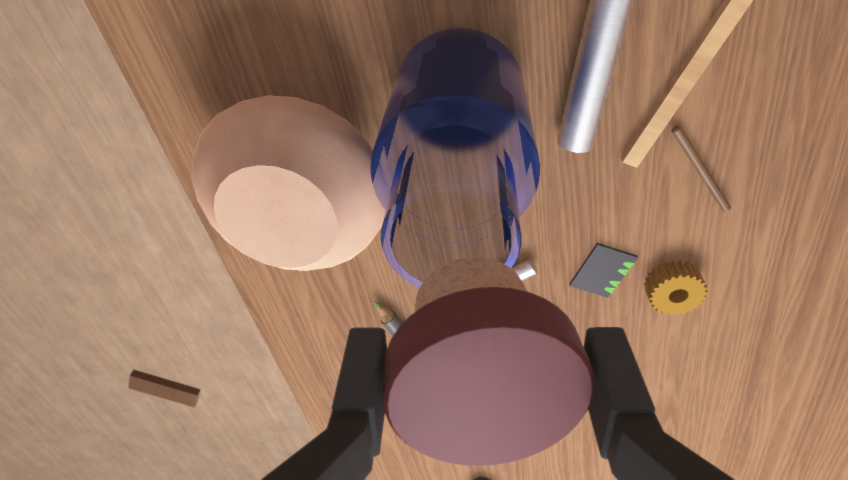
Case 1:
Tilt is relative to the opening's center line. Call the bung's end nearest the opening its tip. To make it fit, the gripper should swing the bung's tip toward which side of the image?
Right
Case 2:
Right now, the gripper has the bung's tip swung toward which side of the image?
Left
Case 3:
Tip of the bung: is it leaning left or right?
Left.
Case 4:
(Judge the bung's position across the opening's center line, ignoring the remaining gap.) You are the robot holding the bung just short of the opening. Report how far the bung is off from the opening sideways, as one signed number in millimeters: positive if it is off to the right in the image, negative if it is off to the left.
+6.3 mm
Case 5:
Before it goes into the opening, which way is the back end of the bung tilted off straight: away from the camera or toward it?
The back end is tilted 4° toward the camera.
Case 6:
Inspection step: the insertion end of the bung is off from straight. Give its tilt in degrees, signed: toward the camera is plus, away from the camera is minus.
-4°
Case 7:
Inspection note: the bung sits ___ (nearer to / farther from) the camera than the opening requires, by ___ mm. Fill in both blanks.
Farther from, 10.5 mm
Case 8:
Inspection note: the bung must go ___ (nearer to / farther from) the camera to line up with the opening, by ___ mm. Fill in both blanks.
Nearer to, 10.5 mm
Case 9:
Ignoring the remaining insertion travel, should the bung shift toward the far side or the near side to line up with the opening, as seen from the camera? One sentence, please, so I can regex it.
It should shift toward the near side.
